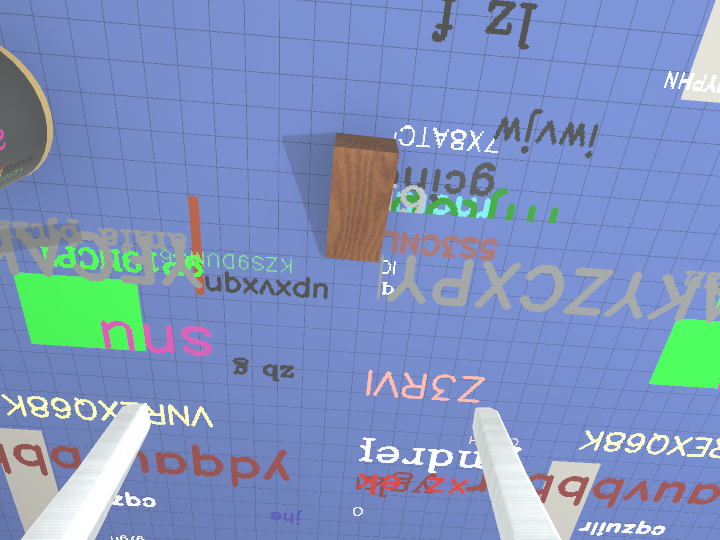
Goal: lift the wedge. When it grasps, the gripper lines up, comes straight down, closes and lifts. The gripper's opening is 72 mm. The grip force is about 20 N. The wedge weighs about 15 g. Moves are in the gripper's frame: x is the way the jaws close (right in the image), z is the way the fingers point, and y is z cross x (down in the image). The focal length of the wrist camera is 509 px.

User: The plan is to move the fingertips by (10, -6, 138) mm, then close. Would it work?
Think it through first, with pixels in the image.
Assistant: Open fingertips: (281, 189) and (438, 191)
Their height above the table: 11 mm
Way in: clear.
The fingers overlap it by 8 mm from their tips.
Width at the pads: 27 mm
Once gripped, the pads press on it about 5° from head-on.
Weight: about 15 g
Center of mass: (360, 189), 1 mm horizontally from the middle of where it's gripped
The pads can hold that.
Answer: Yes.
